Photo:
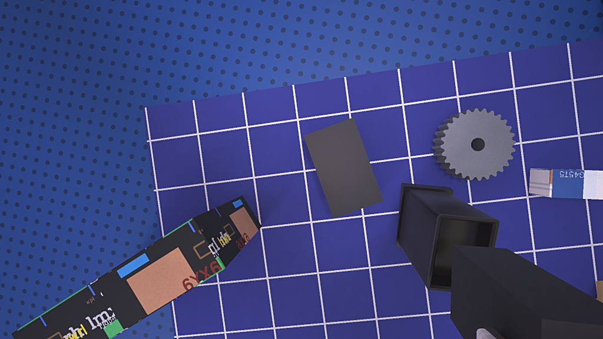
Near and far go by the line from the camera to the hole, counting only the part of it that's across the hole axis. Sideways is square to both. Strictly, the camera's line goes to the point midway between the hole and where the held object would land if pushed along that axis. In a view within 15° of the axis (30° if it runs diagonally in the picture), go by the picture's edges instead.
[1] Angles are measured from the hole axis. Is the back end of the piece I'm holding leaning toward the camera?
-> Yes.
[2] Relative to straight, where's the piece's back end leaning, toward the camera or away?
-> It's leaning toward the camera.
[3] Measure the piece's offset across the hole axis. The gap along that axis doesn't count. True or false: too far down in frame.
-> True
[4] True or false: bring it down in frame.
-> False
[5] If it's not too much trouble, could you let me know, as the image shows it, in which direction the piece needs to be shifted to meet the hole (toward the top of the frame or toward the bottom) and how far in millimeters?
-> Toward the top of the frame, 4.1 mm
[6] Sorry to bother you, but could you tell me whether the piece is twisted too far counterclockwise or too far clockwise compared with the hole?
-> Counterclockwise
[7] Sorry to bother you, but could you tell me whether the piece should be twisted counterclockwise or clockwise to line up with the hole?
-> Clockwise
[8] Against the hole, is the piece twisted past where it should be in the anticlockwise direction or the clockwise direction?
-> anticlockwise
